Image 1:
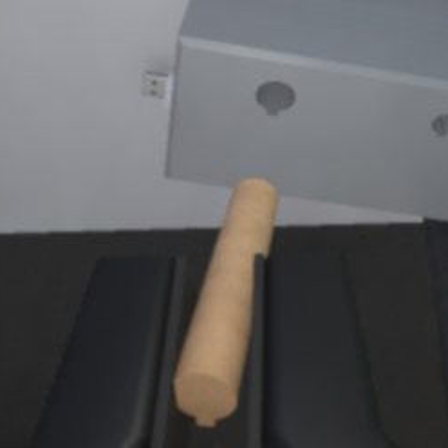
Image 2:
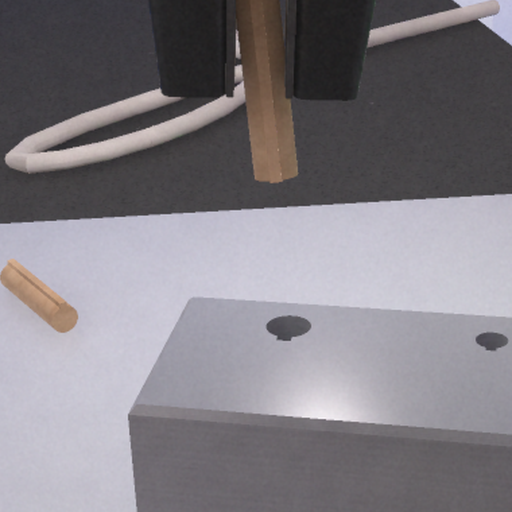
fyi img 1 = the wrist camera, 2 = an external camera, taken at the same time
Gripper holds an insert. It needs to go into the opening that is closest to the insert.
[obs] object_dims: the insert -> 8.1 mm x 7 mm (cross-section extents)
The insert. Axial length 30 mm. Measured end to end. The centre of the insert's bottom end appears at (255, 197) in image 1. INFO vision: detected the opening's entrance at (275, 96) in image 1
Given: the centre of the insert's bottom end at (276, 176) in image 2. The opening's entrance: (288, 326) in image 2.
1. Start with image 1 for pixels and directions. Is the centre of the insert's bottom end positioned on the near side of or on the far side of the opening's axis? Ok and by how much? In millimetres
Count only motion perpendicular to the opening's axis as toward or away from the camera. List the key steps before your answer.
Image 1: tip at (255, 197), opening at (275, 96)
Image 2: tip at (276, 176), opening at (288, 326)
Let g be the gap along the axis, d the offset away from image 1's camera, and s the offset to the right in image 1
s ≈ -1.6 mm
In image 1 it looks 15.1 mm out along the axis: 0.66 g + 0.75 d + 0.01 s = 15.1
In image 2 it looks 24.1 mm out along the axis: 0.88 g - 0.48 d - 0.05 s = 24.1
Solving: g = 25.9 mm, d = -2.6 mm
So: Near side, 2.6 mm
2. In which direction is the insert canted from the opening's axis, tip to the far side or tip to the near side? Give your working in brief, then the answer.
If it were straight, the insert would be seen about 51° from end-on
It's seen about 42° from end-on
Its back end leans 51 - 42 = 9° to the near side, so its tip points to the far side
So: Far side
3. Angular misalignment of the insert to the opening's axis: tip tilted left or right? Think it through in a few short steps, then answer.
Tip at (255, 197)
30 mm back along its center line: (204, 393)
If it were straight, that would be at (230, 422)
The difference has a component of 28.3 px left
At about 9.54 px/mm, that's 28.3 / 9.54 = 3.0 mm
Its back end leans asin(3.0 / 30) = 6° that way, so its tip points right
So: Right
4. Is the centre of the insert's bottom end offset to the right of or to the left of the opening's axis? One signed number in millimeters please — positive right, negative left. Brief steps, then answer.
Tip at (255, 197), opening at (275, 96)
Gap along the axis ≈ 26.0 mm
Pushed straight in, it lands at (268, 85)
Its miss has a component of 8.5 px left
Scale that way ≈ 5.31 px/mm
Offset = 8.5 / 5.31 = 1.6 mm
So: -1.6
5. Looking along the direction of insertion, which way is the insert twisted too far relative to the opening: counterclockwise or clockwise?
counterclockwise
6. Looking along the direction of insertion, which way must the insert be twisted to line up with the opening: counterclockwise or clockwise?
clockwise
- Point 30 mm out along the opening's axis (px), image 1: (263, 231)
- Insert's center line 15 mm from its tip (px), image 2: (266, 82)
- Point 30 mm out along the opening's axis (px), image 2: (284, 158)
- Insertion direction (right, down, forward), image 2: [0.04, 0.88, 0.47]
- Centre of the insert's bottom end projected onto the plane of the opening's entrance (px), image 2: (280, 318)
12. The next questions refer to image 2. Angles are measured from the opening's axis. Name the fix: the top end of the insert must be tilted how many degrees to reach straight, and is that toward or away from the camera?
10 degrees toward the camera
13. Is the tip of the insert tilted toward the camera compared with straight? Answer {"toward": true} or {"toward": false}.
{"toward": true}
